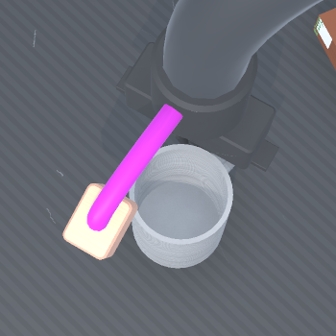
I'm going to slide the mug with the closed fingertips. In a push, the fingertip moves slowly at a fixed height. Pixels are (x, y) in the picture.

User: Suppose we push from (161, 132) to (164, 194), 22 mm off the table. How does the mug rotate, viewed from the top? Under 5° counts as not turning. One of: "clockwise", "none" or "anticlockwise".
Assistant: anticlockwise
